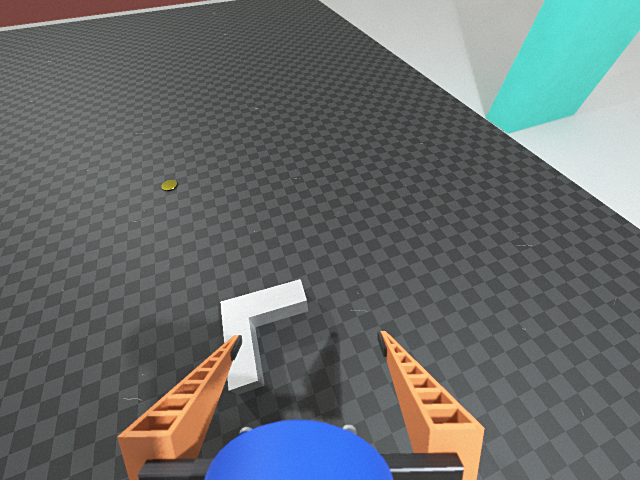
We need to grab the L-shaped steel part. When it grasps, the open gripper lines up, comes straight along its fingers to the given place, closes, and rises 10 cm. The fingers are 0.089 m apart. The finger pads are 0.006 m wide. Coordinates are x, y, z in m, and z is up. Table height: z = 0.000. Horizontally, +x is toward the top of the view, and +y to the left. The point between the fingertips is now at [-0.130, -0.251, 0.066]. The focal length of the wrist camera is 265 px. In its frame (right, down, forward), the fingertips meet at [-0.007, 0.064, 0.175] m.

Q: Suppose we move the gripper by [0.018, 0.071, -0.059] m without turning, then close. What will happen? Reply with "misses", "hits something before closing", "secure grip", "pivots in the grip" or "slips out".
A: secure grip
